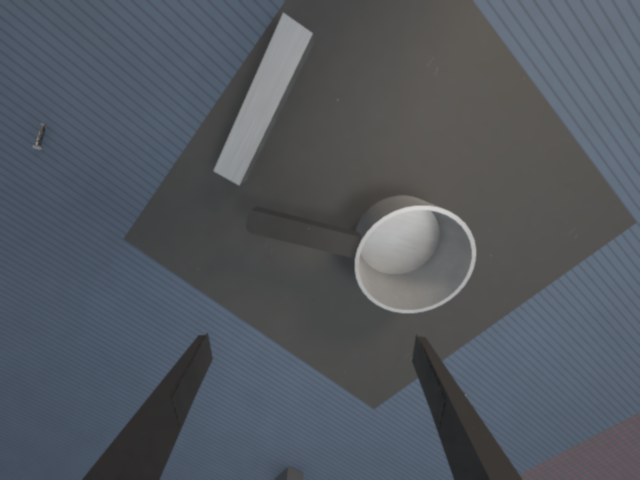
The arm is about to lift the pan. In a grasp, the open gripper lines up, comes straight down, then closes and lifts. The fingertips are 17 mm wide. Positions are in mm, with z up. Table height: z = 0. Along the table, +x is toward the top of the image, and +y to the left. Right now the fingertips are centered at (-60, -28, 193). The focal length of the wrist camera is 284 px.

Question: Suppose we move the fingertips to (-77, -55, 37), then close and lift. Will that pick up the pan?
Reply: Yes

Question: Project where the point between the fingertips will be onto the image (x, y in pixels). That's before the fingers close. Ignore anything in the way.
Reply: (343, 249)
